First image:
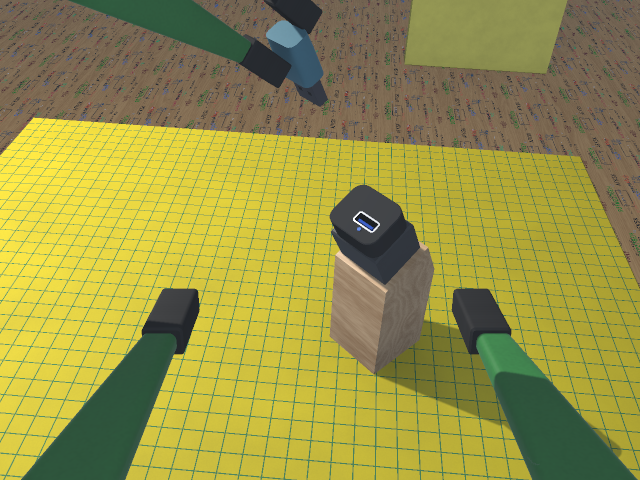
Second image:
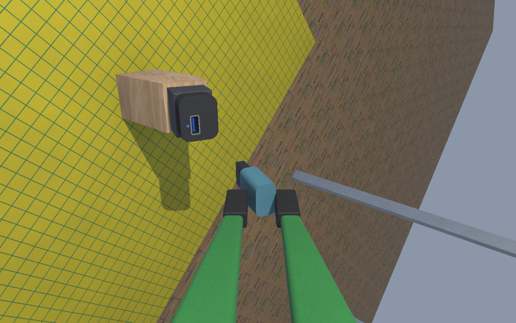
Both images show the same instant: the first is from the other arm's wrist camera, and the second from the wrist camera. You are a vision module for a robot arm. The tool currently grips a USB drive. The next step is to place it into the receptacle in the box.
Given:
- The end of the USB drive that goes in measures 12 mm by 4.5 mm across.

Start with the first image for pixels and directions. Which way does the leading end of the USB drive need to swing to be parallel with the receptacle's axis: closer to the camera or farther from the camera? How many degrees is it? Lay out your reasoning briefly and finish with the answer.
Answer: If it were straight, the USB drive would be seen about 48° from end-on
It's seen about 48° from end-on
Its back end leans 48 - 48 = 0°
Answer: 0°
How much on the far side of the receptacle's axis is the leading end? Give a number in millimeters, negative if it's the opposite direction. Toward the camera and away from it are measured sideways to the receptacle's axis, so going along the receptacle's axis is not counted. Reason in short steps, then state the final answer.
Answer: The first image: leading end at [313, 97], receptacle at [366, 221]
The second image: leading end at [240, 172], receptacle at [195, 125]
Let g be the gap along the axis, d the offset away from the first image's camera, and s the offset to the right in the first image
s ≈ 0.0 mm
In the first image it looks 51.1 mm out along the axis: 0.58 g + 0.81 d = 51.1
In the second image it looks 0.0 mm across the axis (right is positive): 0.91 d + 0.41 s = 0.0
Solving: g = 88.1 mm, d = 0.0 mm
Answer: 0.0
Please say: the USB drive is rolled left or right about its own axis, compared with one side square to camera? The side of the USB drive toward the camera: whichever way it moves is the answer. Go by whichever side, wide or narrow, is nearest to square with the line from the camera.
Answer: right
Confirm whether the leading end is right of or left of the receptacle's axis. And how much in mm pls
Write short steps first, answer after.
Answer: Leading end at [313, 97], receptacle at [366, 221]
Gap along the axis ≈ 88.0 mm
Pushed straight in, it lands at [366, 221]
Its miss has a component of 0.0 px left
Scale that way ≈ 2.03 px/mm
Offset = 0.0 / 2.03 = 0.0 mm
Answer: 0.0 mm
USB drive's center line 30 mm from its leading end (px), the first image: [287, 36]
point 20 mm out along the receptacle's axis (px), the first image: [356, 199]
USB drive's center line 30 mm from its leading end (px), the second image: [264, 199]
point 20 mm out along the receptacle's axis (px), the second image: [202, 133]
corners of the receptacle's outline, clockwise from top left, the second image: [191, 116], [198, 116], [199, 133], [192, 134]
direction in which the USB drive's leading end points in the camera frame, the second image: [-0.39, -0.35, 0.85]
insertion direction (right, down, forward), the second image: [-0.40, -0.35, 0.85]
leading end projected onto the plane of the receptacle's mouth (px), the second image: [195, 125]
